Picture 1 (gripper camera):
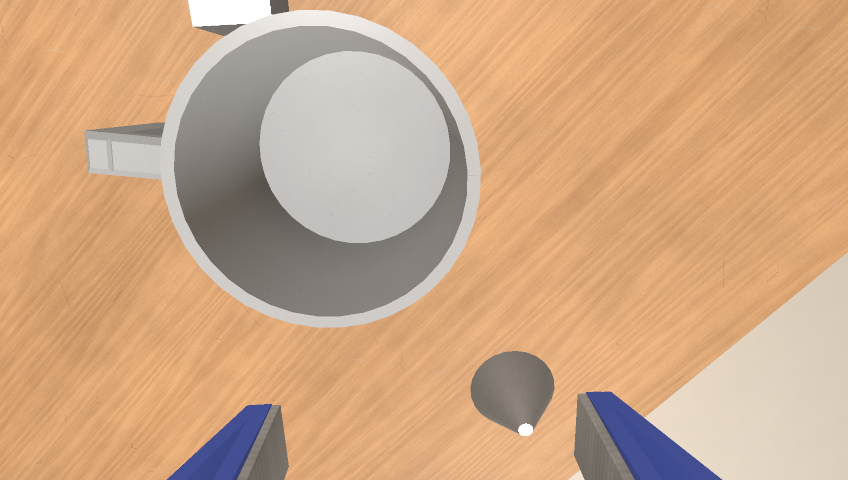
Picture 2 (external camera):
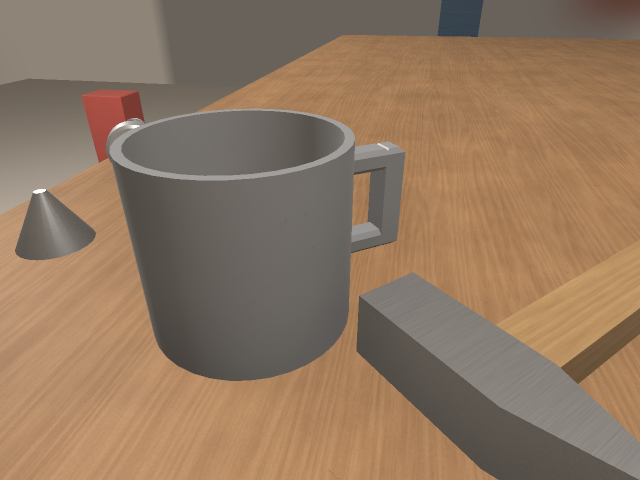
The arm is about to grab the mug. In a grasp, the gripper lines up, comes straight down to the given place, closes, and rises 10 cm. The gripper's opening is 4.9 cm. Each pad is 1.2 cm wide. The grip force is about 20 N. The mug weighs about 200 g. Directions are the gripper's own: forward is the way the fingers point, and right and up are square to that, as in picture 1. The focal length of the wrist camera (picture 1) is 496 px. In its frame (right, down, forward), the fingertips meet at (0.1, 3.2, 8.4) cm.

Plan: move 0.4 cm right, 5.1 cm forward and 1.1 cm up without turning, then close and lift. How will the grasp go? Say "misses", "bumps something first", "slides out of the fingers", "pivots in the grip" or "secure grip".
misses

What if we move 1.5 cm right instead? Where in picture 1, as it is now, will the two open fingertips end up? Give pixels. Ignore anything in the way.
(372, 432) and (662, 421)
